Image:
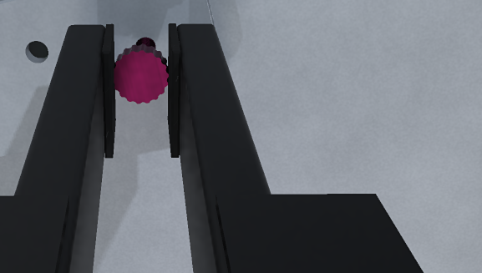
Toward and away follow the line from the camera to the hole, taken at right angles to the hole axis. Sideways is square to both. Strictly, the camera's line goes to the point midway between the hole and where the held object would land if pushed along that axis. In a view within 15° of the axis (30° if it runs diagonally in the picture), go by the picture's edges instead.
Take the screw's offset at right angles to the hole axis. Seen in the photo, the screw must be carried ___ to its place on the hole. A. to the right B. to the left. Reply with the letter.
B
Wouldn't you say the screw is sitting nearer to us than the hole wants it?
Yes
